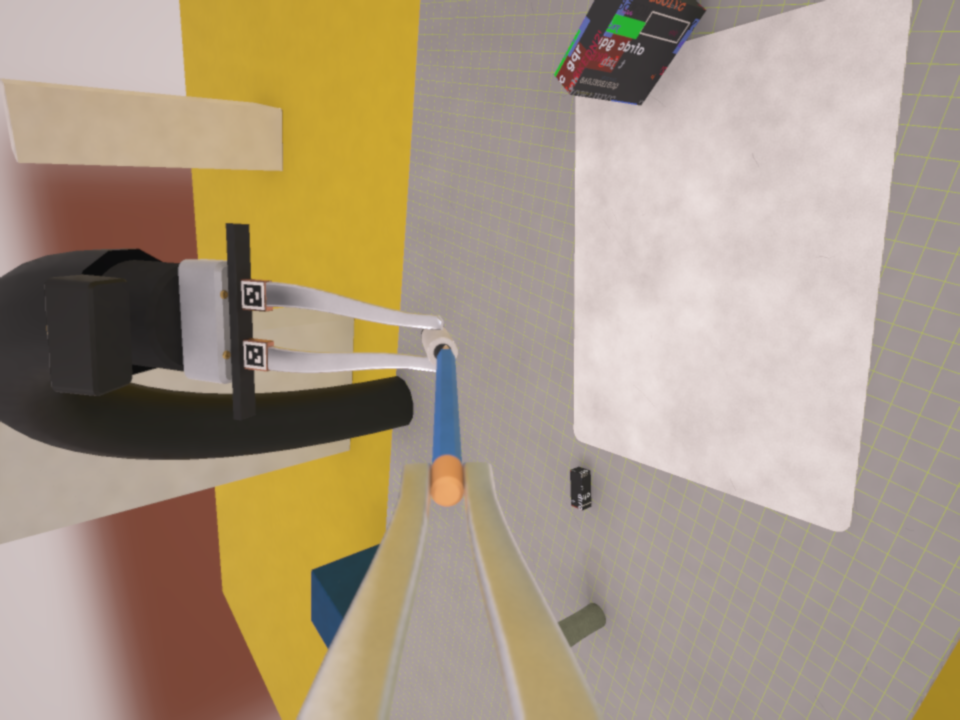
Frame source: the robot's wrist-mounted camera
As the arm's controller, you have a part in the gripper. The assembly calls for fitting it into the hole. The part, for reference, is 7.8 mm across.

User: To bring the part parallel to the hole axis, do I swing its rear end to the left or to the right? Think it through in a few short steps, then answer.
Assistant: Leading end at [445, 346]
50 mm back along its center line: [446, 379]
If it were straight, that would be at [459, 369]
The difference has a component of 13.4 px to the left
At about 2.67 px/mm, that's 13.4 / 2.67 = 5.0 mm
Its rear end leans asin(5.0 / 50) = 6° that way, so its leading end points to the right
=> Right

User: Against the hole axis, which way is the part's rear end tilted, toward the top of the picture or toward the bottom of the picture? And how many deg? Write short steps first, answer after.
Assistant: Leading end at [445, 346]
50 mm back along its center line: [446, 379]
If it were straight, that would be at [459, 369]
The difference has a component of 9.5 px toward the bottom of the picture
At about 2.61 px/mm, that's 9.5 / 2.61 = 3.6 mm
Its rear end leans asin(3.6 / 50) = 4° that way, so its leading end points toward the top of the picture
=> Down, 4°

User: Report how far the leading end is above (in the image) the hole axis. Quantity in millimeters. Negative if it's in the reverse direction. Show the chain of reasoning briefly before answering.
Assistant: Leading end at [445, 346], hole at [442, 352]
Gap along the axis ≈ 7.7 mm
Pushed straight in, it lands at [444, 343]
Its miss has a component of 9.5 px toward the top of the picture
Scale that way ≈ 2.11 px/mm
Offset = 9.5 / 2.11 = 4.5 mm
=> 4.5

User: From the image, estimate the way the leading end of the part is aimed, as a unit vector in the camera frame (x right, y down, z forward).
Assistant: [-0.06, -0.27, 0.96]
